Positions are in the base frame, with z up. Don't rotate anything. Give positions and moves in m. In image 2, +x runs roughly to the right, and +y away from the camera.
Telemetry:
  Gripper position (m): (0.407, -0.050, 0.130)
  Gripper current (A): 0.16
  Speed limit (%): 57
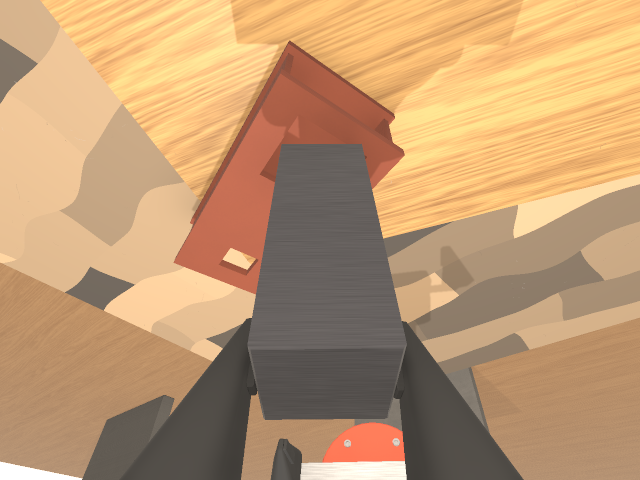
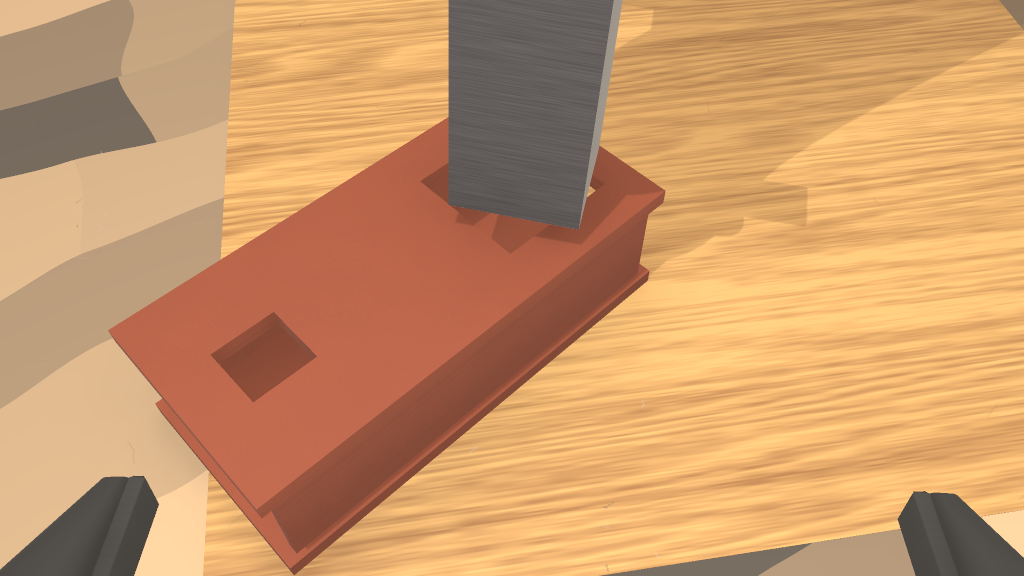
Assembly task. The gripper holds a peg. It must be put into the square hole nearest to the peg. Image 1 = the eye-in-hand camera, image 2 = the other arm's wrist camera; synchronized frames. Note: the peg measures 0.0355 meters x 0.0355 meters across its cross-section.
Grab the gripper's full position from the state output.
(0.407, -0.050, 0.130)
